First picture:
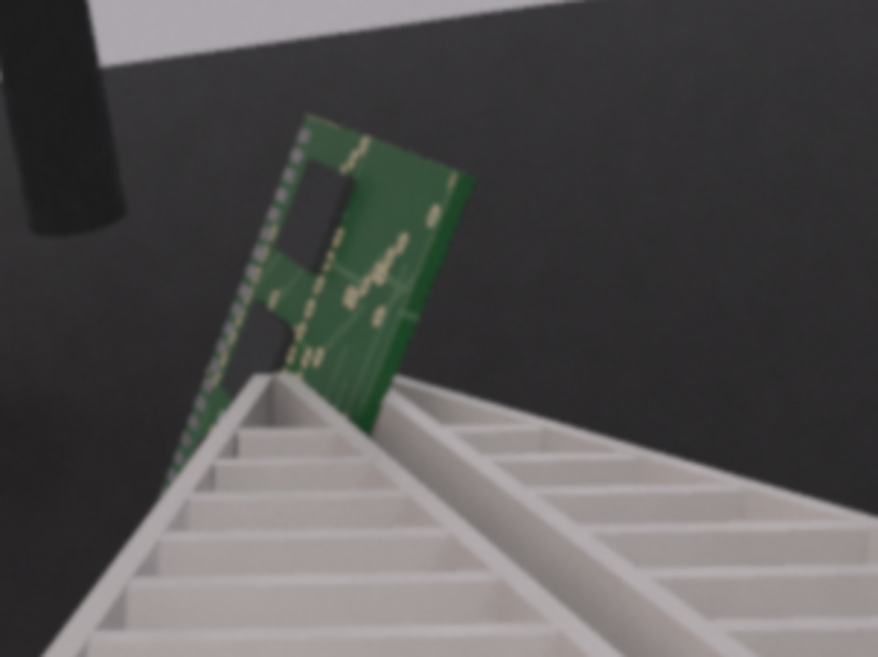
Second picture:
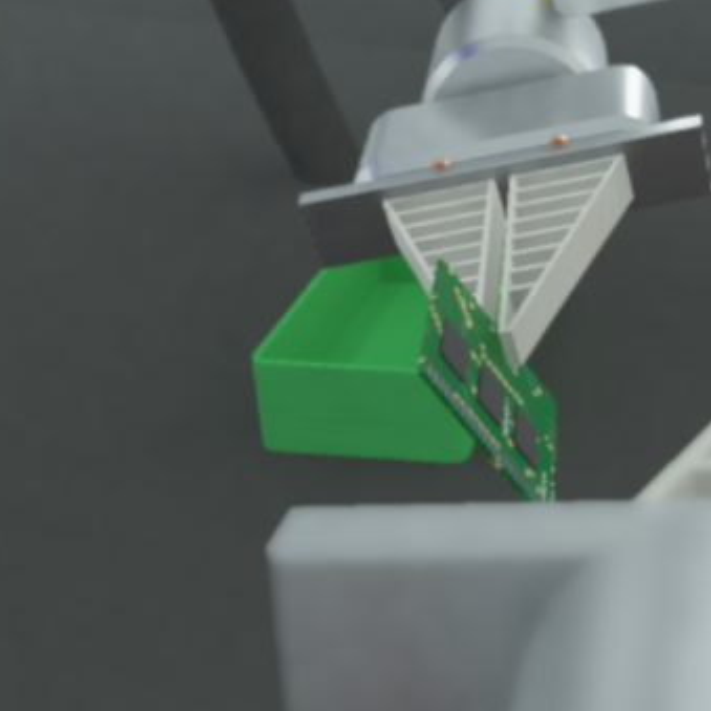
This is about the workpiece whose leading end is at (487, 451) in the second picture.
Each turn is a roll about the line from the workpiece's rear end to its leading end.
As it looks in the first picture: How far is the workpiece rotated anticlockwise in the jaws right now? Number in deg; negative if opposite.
-19
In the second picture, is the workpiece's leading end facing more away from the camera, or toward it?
toward
